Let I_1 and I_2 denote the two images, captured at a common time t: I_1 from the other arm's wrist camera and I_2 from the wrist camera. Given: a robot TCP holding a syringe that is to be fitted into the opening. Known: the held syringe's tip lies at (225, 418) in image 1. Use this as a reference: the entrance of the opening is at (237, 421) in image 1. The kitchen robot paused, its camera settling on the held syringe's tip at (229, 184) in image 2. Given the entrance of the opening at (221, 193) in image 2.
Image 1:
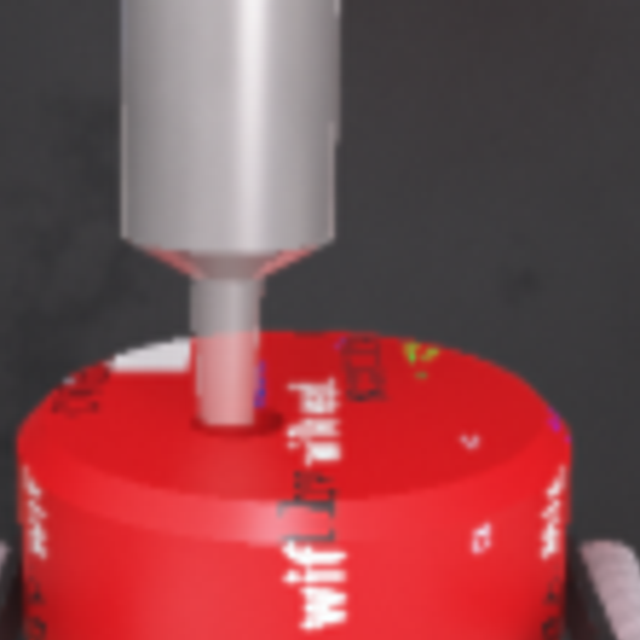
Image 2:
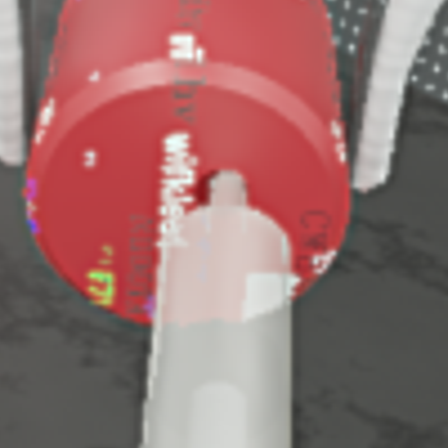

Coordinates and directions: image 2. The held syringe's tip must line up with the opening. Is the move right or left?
left

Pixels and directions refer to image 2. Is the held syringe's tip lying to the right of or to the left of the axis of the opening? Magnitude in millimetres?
1.0 mm right

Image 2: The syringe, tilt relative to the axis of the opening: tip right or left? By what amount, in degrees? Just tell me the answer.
1° right

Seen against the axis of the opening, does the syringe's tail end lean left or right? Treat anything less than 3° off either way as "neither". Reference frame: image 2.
neither

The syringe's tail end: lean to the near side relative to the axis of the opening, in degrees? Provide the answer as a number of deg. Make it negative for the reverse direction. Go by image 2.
-5

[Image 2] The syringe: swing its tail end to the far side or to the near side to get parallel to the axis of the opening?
near side

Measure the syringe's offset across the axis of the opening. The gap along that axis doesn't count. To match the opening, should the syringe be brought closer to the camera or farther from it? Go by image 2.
Farther

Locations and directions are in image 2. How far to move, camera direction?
2.1 mm away from the camera.

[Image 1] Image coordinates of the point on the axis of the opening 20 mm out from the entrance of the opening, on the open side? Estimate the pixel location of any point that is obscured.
(235, 166)

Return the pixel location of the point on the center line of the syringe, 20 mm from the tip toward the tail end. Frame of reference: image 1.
(228, 154)

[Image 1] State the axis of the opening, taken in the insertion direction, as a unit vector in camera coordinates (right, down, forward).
[0.00, 0.95, 0.31]

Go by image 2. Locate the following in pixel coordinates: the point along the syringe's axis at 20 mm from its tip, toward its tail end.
(223, 287)

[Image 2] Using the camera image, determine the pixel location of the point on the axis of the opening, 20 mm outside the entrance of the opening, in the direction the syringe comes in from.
(219, 284)

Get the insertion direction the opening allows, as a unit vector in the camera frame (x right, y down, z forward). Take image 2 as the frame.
[0.01, -0.65, 0.76]

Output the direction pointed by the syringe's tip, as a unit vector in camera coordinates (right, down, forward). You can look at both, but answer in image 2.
[0.03, -0.71, 0.70]

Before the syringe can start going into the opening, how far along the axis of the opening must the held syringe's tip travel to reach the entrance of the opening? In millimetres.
1.1 mm

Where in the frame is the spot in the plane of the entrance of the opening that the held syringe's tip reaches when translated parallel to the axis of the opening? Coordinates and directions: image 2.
(229, 180)

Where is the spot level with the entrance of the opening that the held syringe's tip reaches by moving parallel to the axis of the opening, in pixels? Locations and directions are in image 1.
(226, 431)

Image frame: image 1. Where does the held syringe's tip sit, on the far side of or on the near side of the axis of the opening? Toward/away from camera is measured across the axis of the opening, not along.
near side
